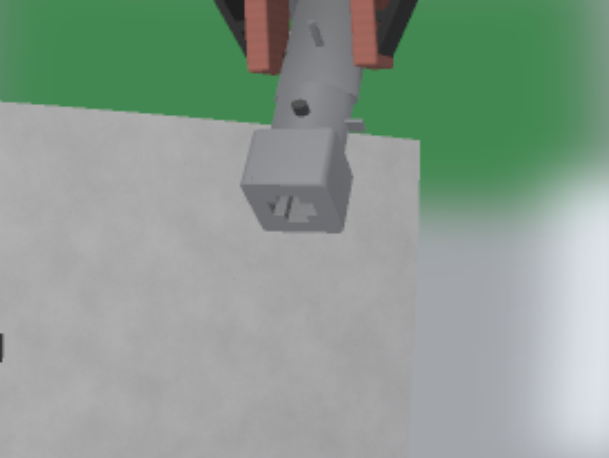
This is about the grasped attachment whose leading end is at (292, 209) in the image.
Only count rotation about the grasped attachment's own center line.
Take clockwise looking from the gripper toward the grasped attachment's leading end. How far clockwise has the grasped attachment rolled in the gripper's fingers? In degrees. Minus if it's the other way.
-1.5
